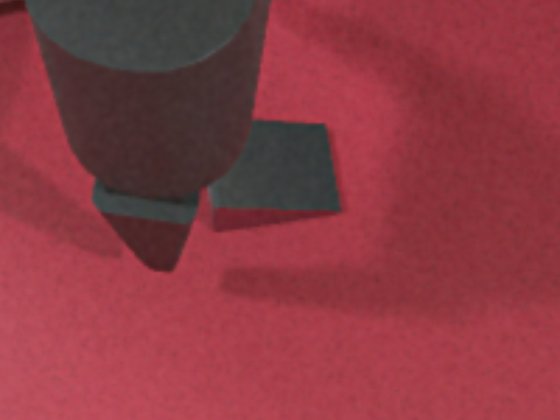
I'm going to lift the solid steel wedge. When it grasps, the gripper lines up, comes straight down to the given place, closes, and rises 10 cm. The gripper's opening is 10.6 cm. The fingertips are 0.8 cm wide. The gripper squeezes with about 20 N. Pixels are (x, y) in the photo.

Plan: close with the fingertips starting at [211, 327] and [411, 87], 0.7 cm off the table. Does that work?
No.
